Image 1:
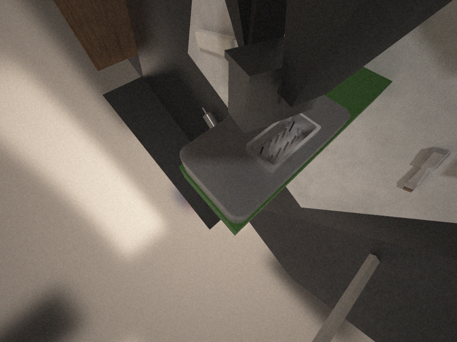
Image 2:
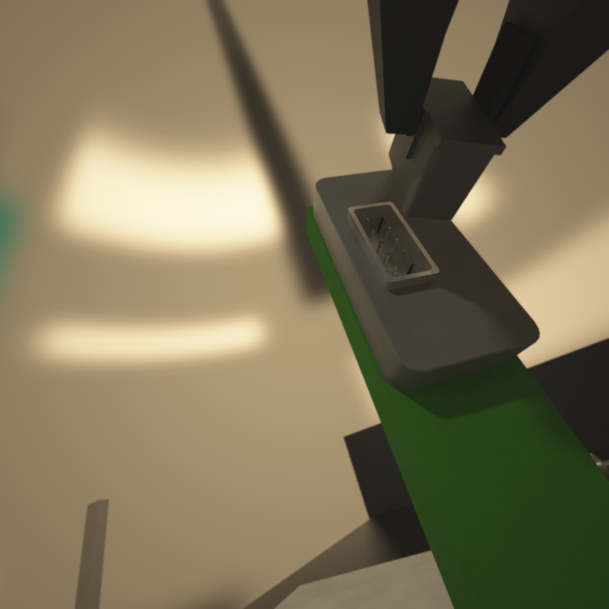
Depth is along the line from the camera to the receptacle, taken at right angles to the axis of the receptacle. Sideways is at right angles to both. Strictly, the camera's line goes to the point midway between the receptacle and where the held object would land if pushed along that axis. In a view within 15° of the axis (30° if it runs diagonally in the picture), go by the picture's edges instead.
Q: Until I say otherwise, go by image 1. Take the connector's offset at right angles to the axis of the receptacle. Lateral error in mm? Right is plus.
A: -10 mm
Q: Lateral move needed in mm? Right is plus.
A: 10 mm
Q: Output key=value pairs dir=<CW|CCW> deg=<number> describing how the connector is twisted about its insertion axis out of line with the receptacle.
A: dir=CW deg=16
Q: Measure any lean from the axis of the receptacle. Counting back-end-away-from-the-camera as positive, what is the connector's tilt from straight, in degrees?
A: 4 degrees
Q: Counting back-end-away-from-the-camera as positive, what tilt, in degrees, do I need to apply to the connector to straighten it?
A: -4 degrees
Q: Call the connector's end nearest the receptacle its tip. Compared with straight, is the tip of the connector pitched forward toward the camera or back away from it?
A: The tip is pitched forward toward the camera.
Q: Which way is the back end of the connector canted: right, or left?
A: It's canted left.
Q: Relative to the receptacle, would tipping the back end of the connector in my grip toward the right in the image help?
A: Yes
